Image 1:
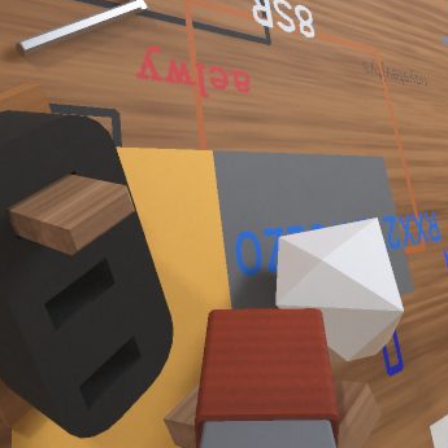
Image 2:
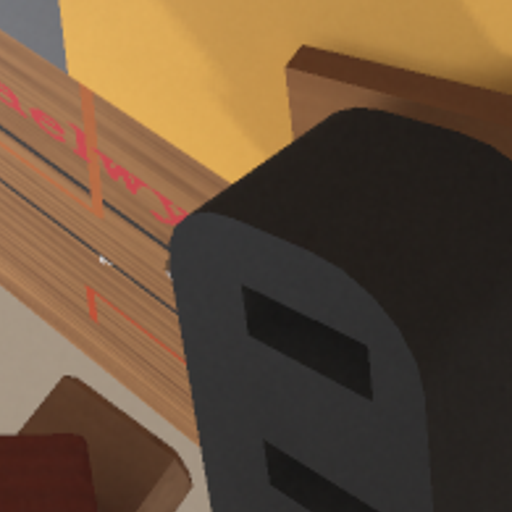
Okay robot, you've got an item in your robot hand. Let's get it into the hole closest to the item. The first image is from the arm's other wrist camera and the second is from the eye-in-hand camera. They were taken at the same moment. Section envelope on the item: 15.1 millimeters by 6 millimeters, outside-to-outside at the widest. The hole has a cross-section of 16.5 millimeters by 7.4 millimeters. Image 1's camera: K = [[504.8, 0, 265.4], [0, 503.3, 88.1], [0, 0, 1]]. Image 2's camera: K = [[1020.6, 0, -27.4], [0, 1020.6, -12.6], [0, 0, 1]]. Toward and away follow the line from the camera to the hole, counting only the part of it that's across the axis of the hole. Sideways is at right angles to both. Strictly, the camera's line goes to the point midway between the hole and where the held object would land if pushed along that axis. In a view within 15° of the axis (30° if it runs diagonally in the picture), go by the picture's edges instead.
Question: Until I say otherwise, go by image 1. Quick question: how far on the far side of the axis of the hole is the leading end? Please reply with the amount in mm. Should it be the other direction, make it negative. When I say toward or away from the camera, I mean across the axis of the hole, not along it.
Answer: 4.3

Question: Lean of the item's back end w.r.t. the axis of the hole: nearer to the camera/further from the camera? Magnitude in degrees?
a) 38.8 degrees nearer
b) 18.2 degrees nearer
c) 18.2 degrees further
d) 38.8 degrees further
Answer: b

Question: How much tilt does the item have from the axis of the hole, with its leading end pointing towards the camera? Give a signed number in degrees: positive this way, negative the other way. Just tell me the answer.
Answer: -18.2

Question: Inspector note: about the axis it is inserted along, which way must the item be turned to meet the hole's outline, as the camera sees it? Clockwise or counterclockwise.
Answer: counterclockwise

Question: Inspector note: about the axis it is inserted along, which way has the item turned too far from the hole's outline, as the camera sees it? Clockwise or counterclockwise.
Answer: clockwise
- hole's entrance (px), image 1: x=112, y=371
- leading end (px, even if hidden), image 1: x=192, y=405
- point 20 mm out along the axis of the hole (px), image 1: x=168, y=403
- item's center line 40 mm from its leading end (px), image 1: x=330, y=428
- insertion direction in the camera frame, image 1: [-0.80, -0.01, 0.60]
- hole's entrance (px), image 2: x=303, y=340
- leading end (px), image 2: x=130, y=422
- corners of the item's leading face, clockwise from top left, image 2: x=76, y=376, x=176, y=450, x=189, y=470, x=91, y=397
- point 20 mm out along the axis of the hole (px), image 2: x=181, y=446
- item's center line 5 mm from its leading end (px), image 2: x=100, y=462
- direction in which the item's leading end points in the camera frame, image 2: [0.67, -0.66, 0.35]
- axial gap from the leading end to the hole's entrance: 22.8 mm
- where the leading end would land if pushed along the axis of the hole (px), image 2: x=273, y=305
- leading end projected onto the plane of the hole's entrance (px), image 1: x=127, y=369

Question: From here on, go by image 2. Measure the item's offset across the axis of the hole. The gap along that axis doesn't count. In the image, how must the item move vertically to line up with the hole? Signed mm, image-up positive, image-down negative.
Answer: -4.7 mm

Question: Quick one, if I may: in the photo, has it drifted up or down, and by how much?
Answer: Up, 4.7 mm
